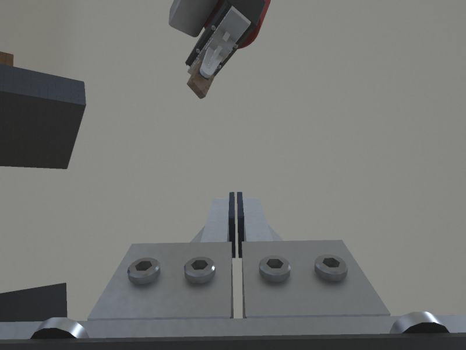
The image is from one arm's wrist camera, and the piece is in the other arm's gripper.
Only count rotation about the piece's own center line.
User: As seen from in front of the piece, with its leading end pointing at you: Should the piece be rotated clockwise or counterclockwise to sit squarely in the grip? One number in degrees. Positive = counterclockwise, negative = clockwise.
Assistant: 18
